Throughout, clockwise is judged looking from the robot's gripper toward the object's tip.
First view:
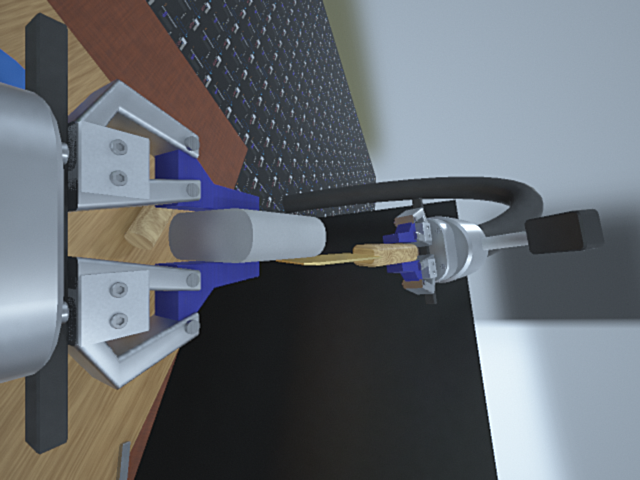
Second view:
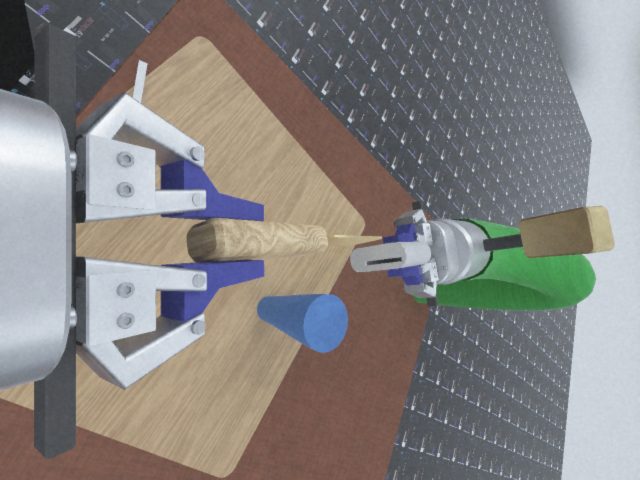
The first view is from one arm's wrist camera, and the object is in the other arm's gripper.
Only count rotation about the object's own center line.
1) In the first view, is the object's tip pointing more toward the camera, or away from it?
toward
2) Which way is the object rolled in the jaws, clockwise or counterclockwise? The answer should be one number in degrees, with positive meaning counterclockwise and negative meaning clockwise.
11
